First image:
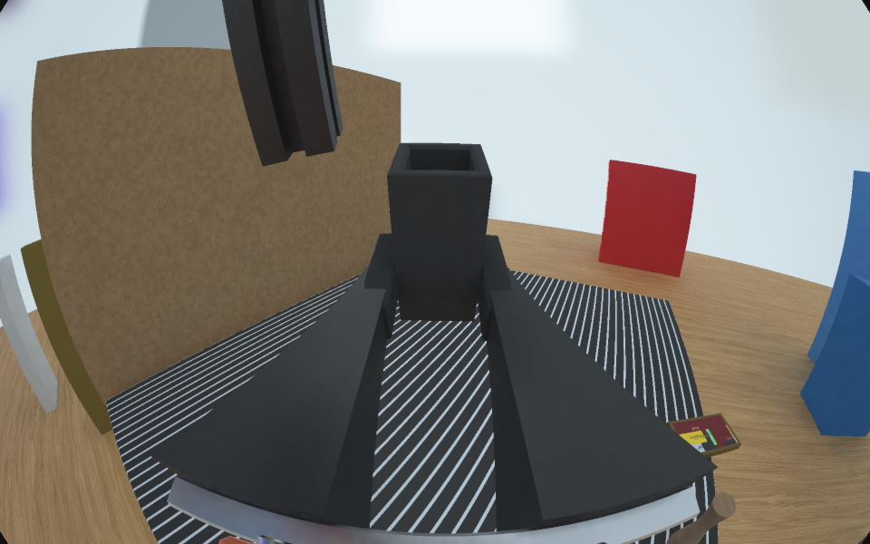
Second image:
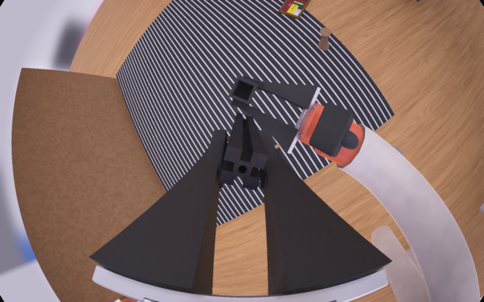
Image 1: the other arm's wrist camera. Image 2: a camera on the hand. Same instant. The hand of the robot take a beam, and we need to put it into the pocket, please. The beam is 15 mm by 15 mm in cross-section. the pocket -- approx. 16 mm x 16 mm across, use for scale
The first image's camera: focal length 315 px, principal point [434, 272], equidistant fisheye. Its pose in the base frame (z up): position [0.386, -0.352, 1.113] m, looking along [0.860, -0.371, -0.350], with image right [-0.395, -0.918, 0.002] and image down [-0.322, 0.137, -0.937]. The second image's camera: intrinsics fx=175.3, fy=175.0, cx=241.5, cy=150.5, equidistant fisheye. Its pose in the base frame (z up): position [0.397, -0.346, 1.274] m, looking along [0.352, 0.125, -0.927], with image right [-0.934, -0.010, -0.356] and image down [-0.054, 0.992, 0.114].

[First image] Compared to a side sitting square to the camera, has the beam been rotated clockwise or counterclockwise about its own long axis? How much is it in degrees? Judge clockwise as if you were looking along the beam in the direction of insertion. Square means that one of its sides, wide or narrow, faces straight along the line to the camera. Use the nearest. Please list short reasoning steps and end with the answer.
Across its leading end, its midline runs from [273, 152] to [339, 138]
Square to the camera, that would run from [271, 155] to [338, 135]
So it's rolled about 17° clockwise
Answer: 17° clockwise
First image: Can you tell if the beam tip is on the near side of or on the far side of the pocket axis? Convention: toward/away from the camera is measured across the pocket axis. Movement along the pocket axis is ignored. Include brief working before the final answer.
Leading end at [305, 145], pocket at [440, 156]
Gap along the axis ≈ 8.0 mm
Pushed straight in, it lands at [311, 178]
Its miss has a component of 9.0 px to the near side
Scale that way ≈ 1.55 px/mm
Offset = 9.0 / 1.55 = 5.8 mm
Answer: near side
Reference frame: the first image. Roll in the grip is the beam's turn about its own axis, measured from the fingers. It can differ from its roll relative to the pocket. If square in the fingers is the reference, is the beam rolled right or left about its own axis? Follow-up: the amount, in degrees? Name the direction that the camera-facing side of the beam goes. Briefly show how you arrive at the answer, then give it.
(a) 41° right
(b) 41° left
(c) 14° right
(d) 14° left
Across its leading end, its midline runs from [273, 152] to [339, 138]
Square in the fingers, that would run from [271, 155] to [339, 136]
So it's rolled about 14° left
Answer: d
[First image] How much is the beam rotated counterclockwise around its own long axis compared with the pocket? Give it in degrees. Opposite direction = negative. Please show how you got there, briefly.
Across its leading end, its midline runs from [273, 152] to [339, 138]
Matched to the pocket, that would run from [275, 150] to [337, 140]
So it's rolled about 9° counterclockwise
Answer: 9
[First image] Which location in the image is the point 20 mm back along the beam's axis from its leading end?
[285, 54]
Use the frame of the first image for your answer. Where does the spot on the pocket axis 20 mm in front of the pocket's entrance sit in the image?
[441, 74]
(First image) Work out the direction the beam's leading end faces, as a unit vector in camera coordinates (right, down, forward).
[0.05, 0.72, 0.69]
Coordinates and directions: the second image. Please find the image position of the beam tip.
[242, 121]
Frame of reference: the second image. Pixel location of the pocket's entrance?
[243, 90]
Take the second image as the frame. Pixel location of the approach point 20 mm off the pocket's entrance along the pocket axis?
[242, 88]
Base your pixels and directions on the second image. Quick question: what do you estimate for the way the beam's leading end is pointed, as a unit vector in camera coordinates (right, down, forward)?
[0.00, -0.32, 0.95]
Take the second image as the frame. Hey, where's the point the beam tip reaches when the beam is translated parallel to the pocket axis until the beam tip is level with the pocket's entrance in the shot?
[242, 121]
